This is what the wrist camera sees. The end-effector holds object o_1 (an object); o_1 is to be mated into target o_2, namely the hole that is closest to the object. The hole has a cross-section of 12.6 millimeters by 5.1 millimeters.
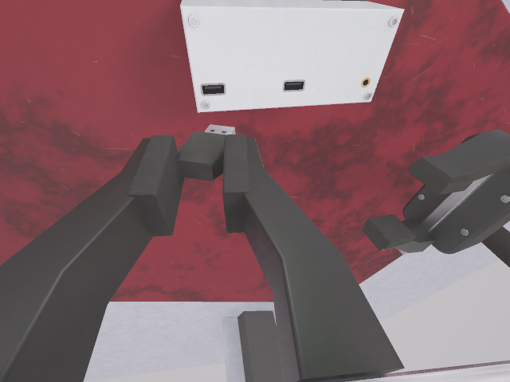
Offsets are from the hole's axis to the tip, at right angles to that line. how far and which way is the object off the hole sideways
1.4 mm right

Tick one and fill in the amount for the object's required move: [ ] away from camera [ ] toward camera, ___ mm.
Toward camera, 1.0 mm

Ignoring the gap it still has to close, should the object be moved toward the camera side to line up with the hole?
Yes

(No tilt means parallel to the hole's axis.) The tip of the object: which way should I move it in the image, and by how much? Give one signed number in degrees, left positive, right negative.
23°

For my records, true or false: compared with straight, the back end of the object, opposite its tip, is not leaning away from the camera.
True

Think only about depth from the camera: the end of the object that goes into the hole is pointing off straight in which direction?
Away from the camera
